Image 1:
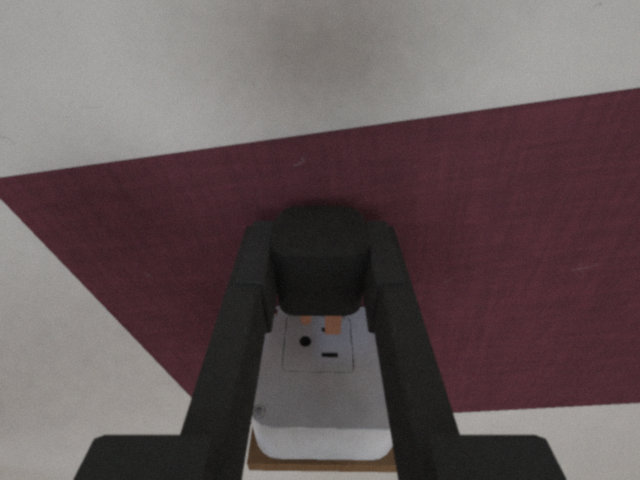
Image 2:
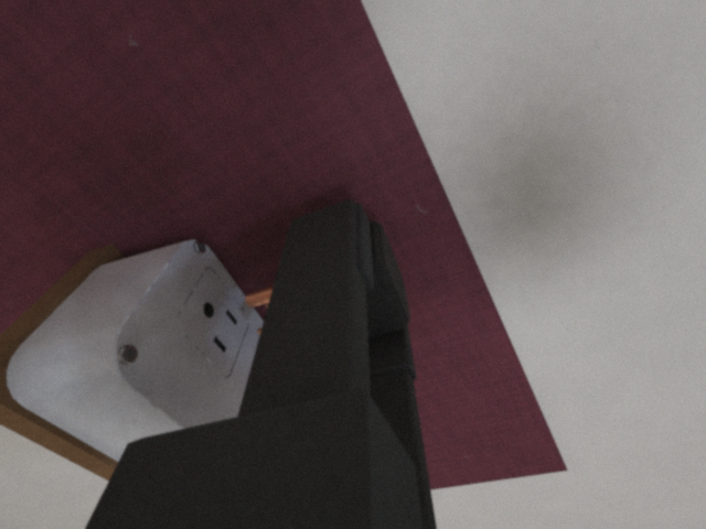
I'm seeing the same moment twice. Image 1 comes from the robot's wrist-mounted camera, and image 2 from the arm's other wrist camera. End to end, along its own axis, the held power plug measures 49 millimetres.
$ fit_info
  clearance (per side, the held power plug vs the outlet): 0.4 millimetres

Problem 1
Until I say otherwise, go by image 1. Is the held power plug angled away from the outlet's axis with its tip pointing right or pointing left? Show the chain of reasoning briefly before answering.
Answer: Tip at (320, 320)
30 mm back along its center line: (320, 268)
If it were straight, that would be at (323, 271)
The difference has a component of 3.8 px left
At about 2.76 px/mm, that's 3.8 / 2.76 = 1.4 mm
Its rear end leans asin(1.4 / 30) = 3° that way, so its tip points right
=> right
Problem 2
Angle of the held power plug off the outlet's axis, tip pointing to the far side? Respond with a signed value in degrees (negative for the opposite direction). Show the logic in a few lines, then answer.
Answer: Tip at (320, 320)
30 mm back along its center line: (320, 268)
If it were straight, that would be at (323, 271)
The difference has a component of 3.0 px to the far side
At about 2.01 px/mm, that's 3.0 / 2.01 = 1.5 mm
Its rear end leans asin(1.5 / 30) = 3° that way, so its tip points to the near side
=> -3
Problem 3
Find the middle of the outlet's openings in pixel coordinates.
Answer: (318, 341)
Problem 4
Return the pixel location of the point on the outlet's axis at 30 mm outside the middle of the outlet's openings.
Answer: (321, 300)
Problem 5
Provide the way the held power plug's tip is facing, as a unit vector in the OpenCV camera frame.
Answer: [0.00, 0.79, 0.61]
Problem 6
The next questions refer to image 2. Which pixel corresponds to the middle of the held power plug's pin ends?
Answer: (257, 312)
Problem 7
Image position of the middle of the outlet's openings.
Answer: (218, 321)
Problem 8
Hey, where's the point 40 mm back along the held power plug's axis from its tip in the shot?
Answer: (367, 280)
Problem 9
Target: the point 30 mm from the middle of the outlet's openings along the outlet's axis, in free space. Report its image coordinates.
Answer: (294, 304)
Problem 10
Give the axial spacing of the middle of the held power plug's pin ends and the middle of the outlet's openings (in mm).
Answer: 15.8 mm
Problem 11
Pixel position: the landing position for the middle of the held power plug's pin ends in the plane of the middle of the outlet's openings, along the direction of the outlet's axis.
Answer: (218, 321)
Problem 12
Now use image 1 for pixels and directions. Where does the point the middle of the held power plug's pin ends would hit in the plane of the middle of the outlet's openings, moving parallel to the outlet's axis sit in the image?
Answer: (318, 341)
